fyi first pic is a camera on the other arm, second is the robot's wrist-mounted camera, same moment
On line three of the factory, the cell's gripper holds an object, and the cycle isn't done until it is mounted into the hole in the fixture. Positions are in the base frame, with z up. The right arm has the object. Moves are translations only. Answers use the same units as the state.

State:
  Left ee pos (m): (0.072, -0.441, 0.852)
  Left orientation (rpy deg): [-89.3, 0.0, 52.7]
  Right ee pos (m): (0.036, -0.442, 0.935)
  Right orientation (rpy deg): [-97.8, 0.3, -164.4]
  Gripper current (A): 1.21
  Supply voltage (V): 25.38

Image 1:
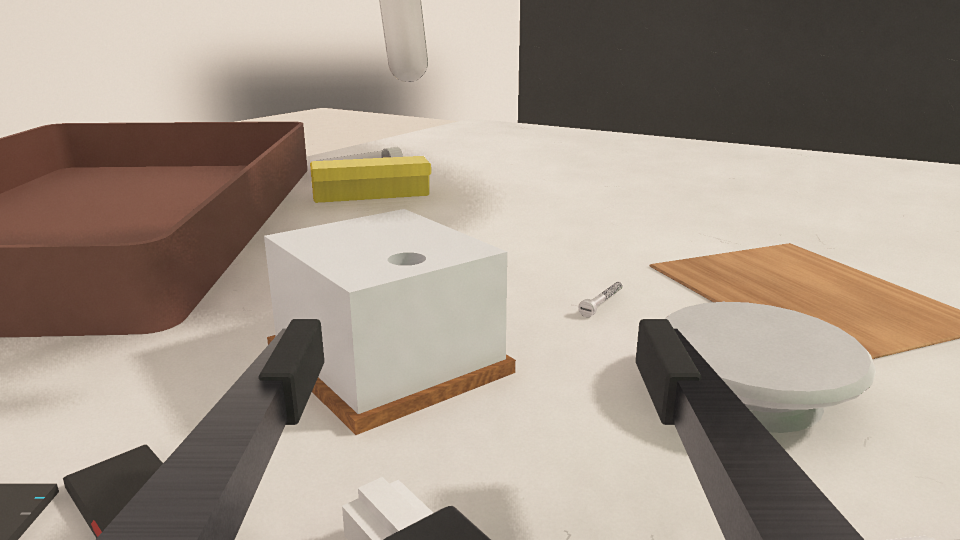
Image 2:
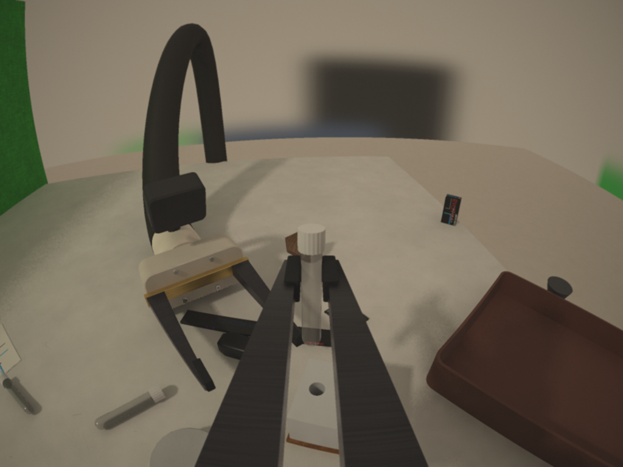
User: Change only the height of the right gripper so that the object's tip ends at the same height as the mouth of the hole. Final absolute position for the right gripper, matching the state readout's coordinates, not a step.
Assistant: (0.036, -0.442, 0.893)
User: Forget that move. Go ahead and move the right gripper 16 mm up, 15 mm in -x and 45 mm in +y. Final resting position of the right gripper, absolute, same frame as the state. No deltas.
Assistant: (0.021, -0.397, 0.951)
